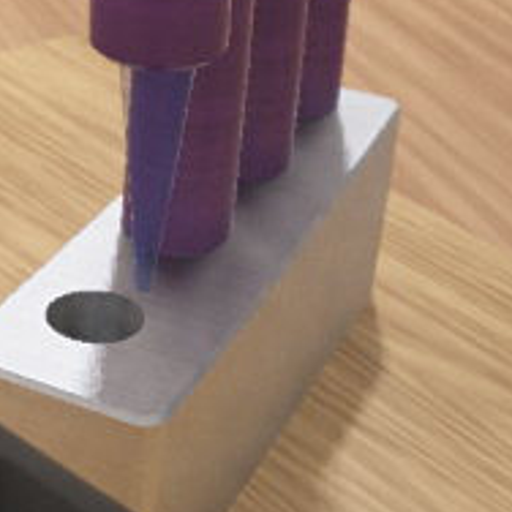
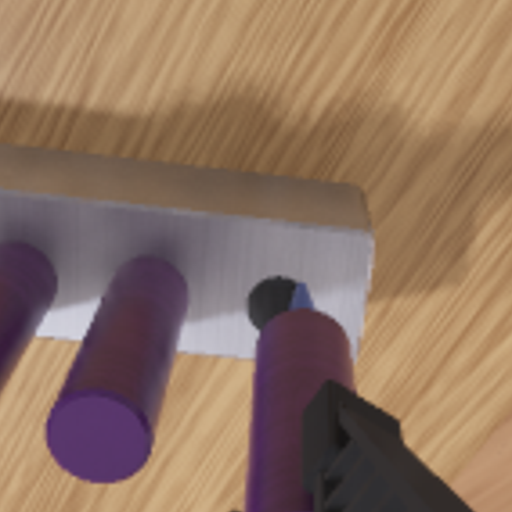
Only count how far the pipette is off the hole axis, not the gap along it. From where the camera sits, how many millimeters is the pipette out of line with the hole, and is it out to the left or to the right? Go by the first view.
6.5 mm, to the right
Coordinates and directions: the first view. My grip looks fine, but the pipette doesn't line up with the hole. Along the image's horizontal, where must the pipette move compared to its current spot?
To the left of it.
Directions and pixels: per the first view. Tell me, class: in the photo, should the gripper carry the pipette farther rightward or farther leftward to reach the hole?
It should carry it farther leftward.
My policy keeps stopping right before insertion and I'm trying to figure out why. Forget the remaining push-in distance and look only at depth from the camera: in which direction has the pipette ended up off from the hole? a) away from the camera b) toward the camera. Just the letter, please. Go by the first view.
b
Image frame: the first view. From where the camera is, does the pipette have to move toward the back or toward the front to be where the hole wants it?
back
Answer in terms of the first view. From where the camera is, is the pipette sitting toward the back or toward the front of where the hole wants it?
front
